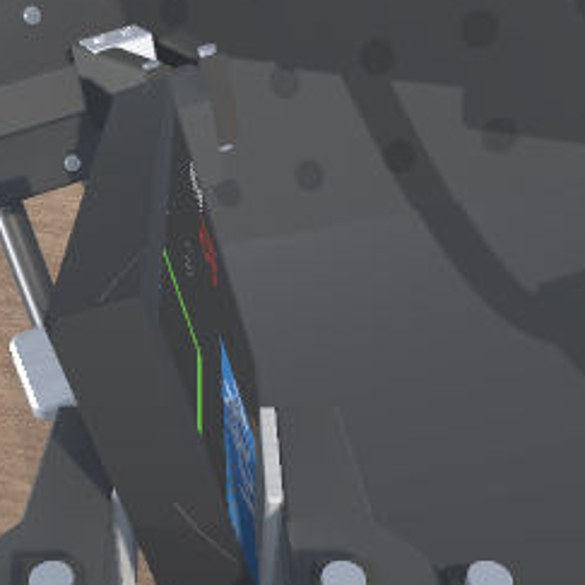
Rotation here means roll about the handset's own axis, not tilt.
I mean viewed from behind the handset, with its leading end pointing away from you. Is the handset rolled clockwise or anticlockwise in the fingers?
Anticlockwise
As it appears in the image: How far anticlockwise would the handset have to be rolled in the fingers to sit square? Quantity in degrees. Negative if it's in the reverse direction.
-17
